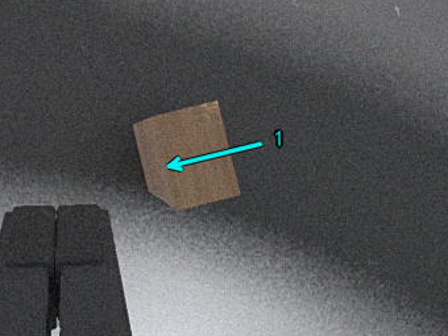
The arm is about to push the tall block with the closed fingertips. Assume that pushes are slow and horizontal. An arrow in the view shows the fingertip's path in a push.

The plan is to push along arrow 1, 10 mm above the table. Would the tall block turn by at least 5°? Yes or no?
Yes
